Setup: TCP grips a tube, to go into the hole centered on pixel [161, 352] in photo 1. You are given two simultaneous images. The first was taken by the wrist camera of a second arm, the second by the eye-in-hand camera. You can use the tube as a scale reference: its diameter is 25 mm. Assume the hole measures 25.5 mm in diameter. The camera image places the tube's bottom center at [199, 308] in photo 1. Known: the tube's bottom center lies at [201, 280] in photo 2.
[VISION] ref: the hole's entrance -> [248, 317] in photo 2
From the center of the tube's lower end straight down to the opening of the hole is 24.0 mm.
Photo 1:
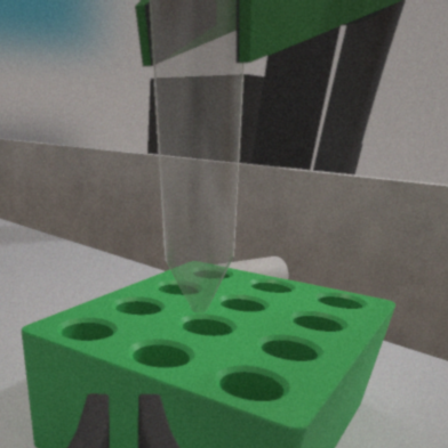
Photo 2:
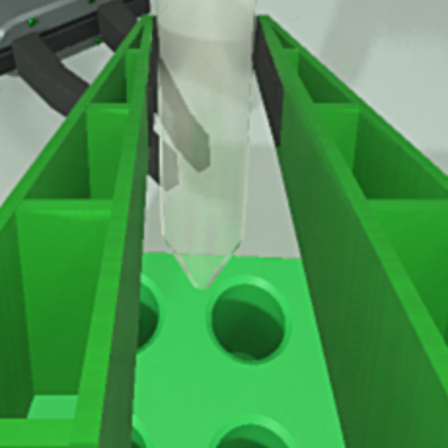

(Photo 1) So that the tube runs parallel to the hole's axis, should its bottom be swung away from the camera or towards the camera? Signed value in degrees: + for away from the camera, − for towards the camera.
-12
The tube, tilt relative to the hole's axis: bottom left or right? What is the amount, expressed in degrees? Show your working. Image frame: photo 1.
Bottom at [199, 308]
50 mm back along its center line: [198, 173]
If it were straight, that would be at [215, 166]
The difference has a component of 16.5 px left
At about 3.05 px/mm, that's 16.5 / 3.05 = 5.4 mm
Its tail end leans asin(5.4 / 50) = 6° that way, so its bottom points right
Answer: Right, 6°
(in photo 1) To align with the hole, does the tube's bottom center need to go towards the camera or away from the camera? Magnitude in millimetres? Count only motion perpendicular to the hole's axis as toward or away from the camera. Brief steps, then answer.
Photo 1: bottom at [199, 308], hole at [161, 352]
Photo 2: bottom at [201, 280], hole at [248, 317]
Let g be the gap along the axis, d the offset away from photo 1's camera, and s the offset to the right in photo 1
s ≈ 14.3 mm
In photo 1 it looks 18.2 mm out along the axis: 0.91 g + 0.42 d - 0.02 s = 18.2
In photo 2 it looks 7.1 mm out along the axis: 0.41 g - 0.7 d - 0.59 s = 7.1
Solving: g = 24.1 mm, d = -8.1 mm
Answer: Away, 8.1 mm
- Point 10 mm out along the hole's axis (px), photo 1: [162, 331]
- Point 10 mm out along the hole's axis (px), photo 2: [250, 304]
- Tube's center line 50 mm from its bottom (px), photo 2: [203, 154]
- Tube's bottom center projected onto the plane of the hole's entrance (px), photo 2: [200, 315]
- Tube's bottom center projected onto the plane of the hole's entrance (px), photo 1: [193, 363]
